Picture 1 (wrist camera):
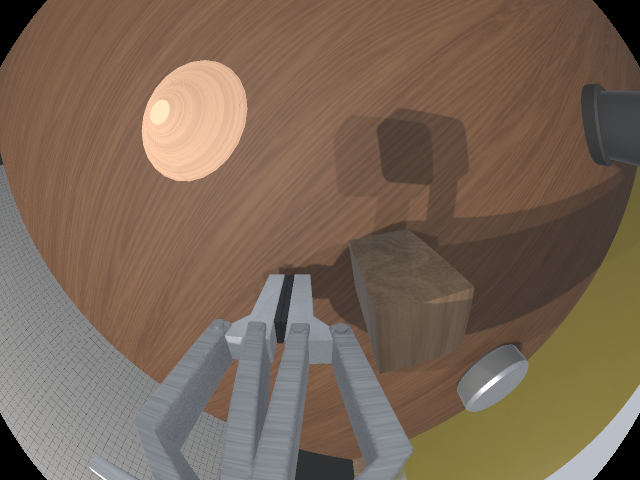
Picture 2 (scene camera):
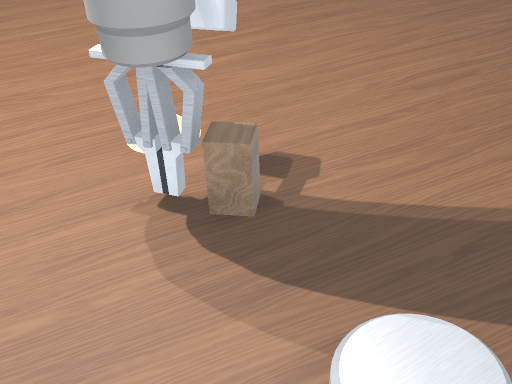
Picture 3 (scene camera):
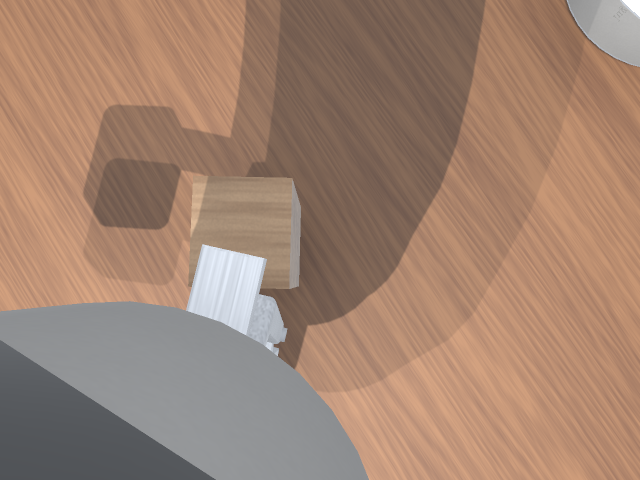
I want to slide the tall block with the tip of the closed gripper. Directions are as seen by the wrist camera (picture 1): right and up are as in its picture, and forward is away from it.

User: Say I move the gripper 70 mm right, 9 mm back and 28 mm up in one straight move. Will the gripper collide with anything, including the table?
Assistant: Yes.

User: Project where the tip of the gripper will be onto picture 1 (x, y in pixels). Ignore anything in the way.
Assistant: [421, 233]

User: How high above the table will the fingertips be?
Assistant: 10 mm

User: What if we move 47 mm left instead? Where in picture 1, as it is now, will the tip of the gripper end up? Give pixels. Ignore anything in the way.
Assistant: [212, 281]
